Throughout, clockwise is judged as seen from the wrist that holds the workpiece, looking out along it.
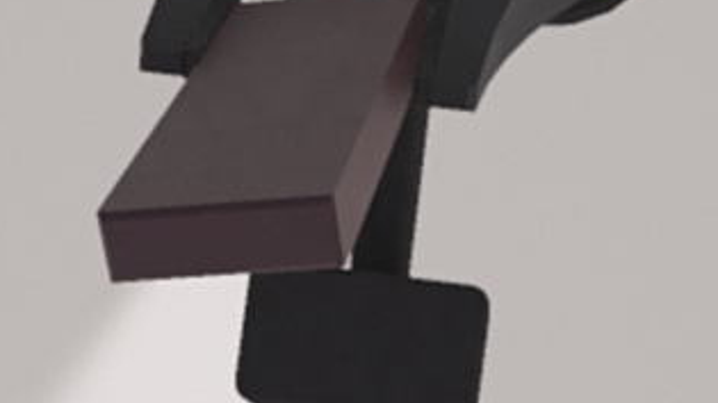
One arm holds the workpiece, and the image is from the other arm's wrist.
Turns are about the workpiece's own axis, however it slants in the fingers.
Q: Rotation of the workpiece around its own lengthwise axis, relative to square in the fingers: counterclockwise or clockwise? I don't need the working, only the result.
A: clockwise

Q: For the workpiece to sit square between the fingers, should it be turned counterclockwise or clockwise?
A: counterclockwise

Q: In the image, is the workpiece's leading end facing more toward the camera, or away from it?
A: toward
